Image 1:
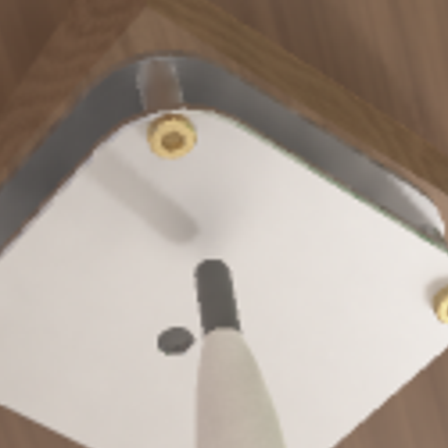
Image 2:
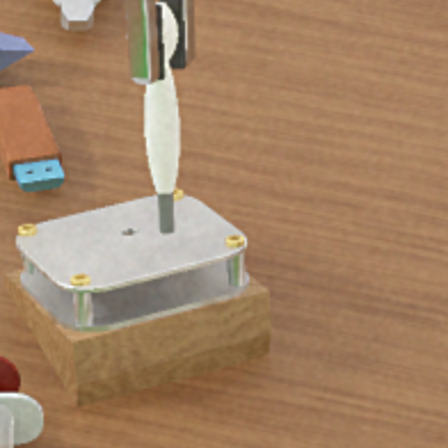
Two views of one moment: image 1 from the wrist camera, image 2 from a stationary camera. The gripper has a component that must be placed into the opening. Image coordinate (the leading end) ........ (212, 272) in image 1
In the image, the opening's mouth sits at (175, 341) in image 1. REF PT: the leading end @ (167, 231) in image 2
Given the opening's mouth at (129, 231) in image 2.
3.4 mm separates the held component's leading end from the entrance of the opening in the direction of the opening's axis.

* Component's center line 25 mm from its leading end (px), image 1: (238, 436)
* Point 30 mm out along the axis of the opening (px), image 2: (120, 130)
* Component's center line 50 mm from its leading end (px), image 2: (158, 52)
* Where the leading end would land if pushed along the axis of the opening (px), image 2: (168, 242)
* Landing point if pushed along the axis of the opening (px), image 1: (207, 253)
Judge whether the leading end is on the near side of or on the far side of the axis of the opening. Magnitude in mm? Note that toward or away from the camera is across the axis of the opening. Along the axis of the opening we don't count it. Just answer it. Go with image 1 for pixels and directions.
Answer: Near side, 13.5 mm
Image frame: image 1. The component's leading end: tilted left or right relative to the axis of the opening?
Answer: Right
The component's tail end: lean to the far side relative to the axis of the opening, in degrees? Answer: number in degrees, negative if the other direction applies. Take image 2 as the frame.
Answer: 3
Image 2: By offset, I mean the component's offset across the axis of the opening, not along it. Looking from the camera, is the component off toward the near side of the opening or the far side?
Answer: Near side
